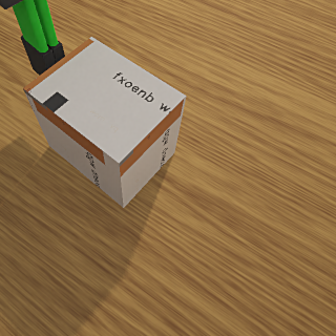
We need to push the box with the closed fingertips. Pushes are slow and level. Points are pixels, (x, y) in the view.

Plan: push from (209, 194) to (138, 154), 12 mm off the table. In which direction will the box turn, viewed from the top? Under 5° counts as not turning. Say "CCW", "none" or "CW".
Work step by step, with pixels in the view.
In the view, it goes mostly left.
The center of mass is at (108, 124). Projected to the push's height, it's at (110, 140).
The push's line passes through the center of mass.
Pushing left, through the center of mass, slides it with almost no turn.
Answer: none
